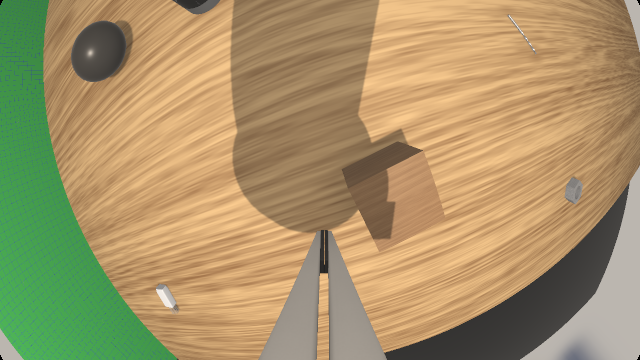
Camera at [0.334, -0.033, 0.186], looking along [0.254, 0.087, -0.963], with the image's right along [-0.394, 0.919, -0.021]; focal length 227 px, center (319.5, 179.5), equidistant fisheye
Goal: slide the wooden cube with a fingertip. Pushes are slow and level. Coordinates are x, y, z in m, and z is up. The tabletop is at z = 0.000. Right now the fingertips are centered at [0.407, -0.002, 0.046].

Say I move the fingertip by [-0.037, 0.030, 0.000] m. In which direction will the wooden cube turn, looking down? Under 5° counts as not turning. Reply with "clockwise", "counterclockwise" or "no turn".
no turn
